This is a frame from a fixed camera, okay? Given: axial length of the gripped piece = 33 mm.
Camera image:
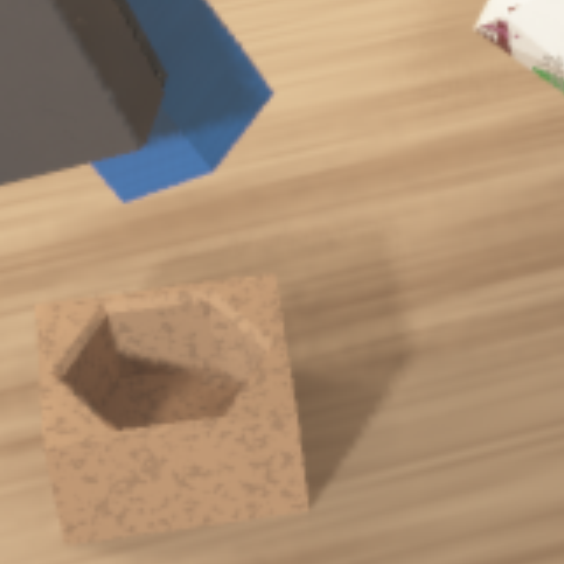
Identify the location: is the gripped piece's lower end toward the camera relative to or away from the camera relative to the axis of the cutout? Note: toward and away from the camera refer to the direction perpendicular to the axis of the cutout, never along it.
away
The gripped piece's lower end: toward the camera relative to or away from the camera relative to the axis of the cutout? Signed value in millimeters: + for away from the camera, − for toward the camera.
3.8
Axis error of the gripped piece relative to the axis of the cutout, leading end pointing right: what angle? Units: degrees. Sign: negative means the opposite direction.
26
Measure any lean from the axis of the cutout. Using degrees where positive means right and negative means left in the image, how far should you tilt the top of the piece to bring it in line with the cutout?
26°
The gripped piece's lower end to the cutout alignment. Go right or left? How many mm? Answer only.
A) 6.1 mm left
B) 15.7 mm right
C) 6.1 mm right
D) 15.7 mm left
A
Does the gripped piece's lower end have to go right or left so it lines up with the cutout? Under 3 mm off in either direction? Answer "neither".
left
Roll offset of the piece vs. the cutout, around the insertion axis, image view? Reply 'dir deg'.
cw 16
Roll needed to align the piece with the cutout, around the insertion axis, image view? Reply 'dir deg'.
ccw 16
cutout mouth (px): [163, 358]
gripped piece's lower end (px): [184, 125]
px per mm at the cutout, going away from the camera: 6.0
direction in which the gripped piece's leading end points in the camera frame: [0.45, 0.62, 0.65]
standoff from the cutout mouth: 28.2 mm
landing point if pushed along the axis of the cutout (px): [215, 327]
